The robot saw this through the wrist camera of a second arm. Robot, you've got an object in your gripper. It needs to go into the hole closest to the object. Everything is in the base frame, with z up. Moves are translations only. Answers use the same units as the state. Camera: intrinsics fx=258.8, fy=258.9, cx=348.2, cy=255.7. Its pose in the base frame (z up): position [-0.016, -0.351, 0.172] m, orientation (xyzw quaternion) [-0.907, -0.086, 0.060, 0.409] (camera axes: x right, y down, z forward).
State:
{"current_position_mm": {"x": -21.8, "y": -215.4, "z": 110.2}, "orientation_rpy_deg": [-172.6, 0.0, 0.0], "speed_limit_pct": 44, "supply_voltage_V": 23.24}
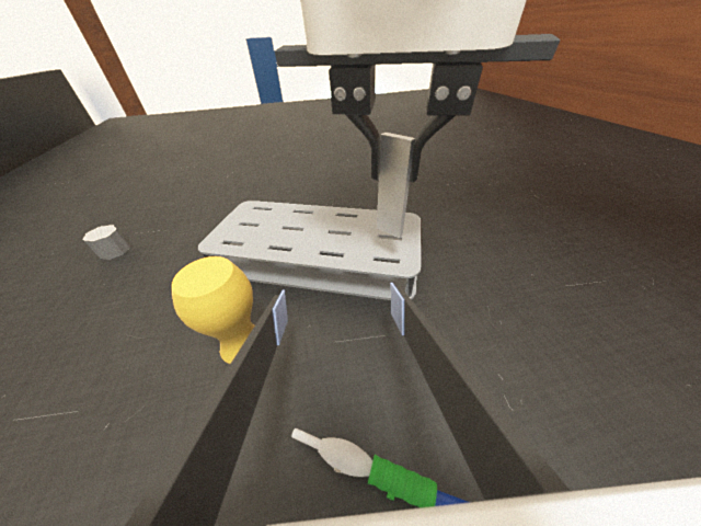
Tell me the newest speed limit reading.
44%
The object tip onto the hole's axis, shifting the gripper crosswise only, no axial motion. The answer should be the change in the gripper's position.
{"x": 0.0, "y": -4.8, "z": 0.0}
